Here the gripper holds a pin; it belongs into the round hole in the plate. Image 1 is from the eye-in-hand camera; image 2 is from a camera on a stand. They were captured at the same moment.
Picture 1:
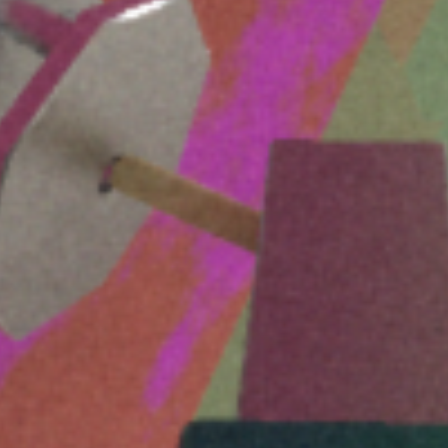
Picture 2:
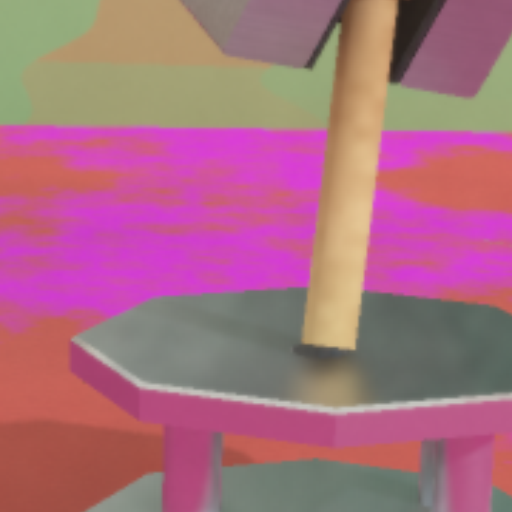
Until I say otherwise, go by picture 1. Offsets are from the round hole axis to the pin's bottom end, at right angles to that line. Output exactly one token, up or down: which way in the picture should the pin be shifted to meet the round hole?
down

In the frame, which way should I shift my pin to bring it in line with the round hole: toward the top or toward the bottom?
bottom

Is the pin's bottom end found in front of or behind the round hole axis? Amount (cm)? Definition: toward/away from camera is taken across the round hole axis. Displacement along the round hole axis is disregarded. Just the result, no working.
0.1 cm behind

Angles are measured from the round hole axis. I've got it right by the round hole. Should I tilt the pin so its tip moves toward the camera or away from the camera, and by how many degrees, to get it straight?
Tip toward the camera, 13°

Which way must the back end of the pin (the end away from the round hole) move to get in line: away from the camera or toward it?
Away from the camera

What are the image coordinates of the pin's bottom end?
(123, 172)

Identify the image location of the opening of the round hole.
(112, 174)

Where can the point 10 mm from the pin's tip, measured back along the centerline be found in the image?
(189, 201)

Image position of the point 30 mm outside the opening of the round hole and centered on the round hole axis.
(332, 294)

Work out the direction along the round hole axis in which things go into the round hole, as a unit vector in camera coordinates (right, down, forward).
[-0.87, -0.41, 0.29]

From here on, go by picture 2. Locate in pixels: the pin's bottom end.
(328, 346)

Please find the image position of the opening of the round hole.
(319, 350)

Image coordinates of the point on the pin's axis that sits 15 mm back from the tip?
(349, 170)

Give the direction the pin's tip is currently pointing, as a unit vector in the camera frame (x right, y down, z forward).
[-0.12, 0.99, 0.07]

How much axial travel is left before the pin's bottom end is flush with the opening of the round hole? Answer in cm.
0.1 cm

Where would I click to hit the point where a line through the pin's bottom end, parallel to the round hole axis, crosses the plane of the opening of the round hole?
(328, 354)

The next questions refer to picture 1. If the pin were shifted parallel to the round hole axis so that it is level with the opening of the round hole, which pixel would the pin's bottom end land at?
(119, 169)

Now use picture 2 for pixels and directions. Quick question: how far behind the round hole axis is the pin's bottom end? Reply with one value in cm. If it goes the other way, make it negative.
-0.1
